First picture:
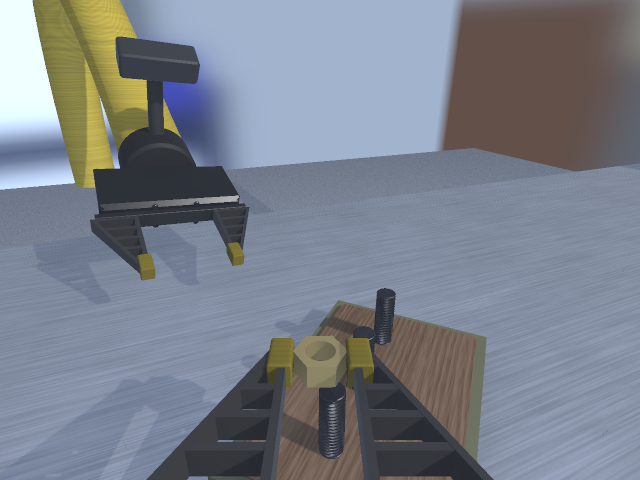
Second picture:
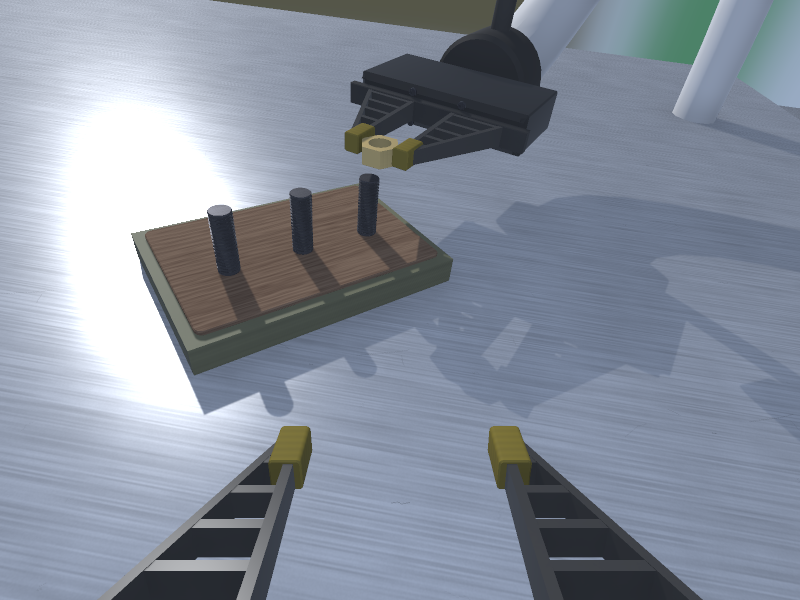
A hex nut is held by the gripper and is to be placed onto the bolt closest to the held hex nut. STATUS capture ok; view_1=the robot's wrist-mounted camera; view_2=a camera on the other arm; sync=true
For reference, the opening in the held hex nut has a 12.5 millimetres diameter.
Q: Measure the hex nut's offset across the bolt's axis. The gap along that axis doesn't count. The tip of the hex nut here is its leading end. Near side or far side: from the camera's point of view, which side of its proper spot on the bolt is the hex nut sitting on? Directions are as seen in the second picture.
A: Near side

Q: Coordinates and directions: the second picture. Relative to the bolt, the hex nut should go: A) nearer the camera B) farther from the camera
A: B

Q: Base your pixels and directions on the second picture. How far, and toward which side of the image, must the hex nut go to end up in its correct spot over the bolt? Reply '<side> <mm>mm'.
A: left 5.0mm
